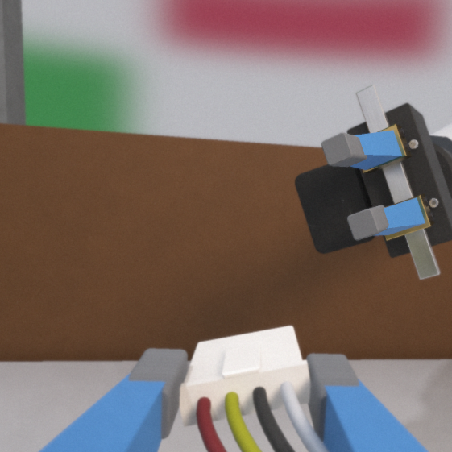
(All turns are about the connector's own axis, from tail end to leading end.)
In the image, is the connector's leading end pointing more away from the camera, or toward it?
away
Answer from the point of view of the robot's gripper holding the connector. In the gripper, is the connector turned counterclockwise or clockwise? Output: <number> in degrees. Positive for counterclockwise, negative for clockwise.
13
